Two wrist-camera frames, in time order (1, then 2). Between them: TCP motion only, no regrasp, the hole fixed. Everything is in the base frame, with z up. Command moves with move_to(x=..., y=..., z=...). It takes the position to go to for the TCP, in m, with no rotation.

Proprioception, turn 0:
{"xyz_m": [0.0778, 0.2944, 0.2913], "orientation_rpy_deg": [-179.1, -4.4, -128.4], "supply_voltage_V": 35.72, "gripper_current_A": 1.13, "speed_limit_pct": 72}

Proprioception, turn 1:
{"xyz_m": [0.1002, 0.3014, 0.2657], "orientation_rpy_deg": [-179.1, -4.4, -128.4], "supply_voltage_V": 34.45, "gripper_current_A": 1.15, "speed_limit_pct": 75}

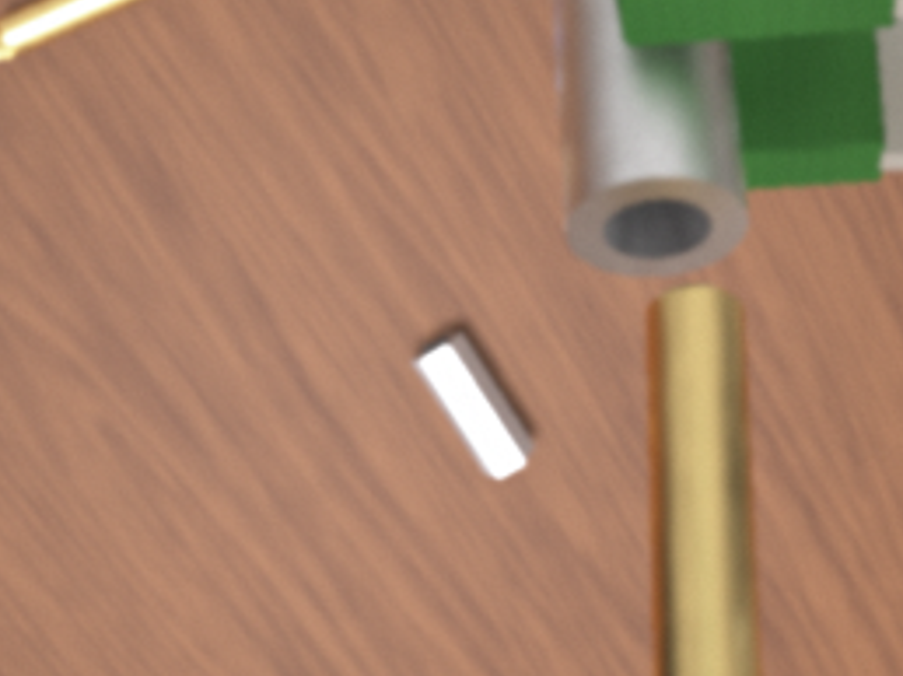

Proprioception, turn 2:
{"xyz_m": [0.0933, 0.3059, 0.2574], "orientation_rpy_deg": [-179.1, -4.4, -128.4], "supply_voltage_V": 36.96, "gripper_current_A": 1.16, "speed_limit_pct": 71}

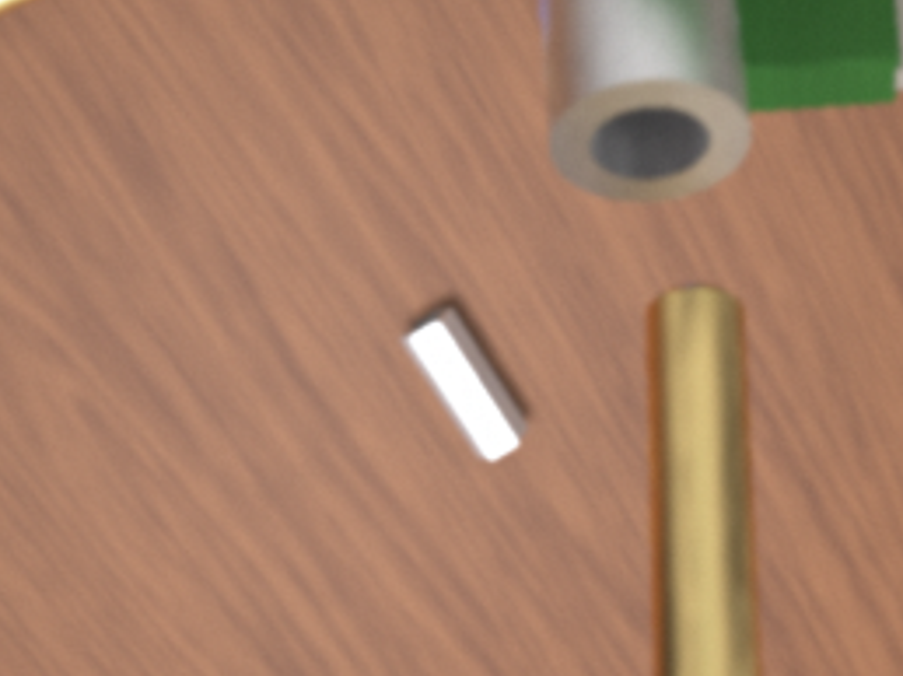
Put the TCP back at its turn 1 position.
move_to(x=0.1002, y=0.3014, z=0.2657)
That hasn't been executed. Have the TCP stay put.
move_to(x=0.0933, y=0.3059, z=0.2574)
